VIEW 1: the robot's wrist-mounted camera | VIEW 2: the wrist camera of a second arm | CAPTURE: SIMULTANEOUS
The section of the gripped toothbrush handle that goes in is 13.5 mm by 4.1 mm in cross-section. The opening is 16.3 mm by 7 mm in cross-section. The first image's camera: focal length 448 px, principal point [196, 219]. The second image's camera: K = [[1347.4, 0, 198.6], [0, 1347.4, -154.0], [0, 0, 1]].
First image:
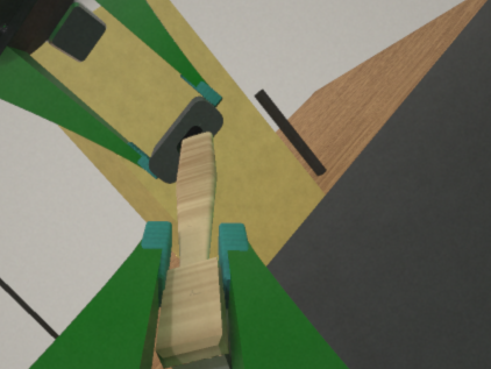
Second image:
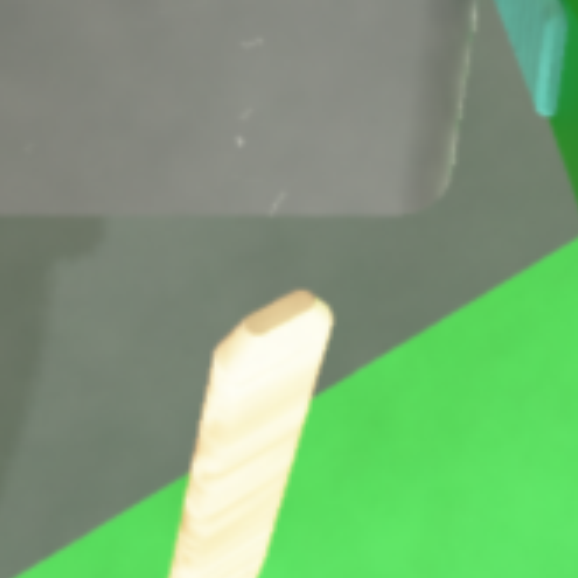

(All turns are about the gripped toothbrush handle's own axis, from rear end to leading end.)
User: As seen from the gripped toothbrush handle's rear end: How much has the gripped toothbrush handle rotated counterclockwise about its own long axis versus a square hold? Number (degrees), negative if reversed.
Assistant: 19
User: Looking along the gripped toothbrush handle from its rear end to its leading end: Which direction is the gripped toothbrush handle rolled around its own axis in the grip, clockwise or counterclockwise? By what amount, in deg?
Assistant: 19° counterclockwise
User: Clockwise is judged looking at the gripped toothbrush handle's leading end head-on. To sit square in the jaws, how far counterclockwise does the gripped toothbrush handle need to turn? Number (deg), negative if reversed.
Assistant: 19
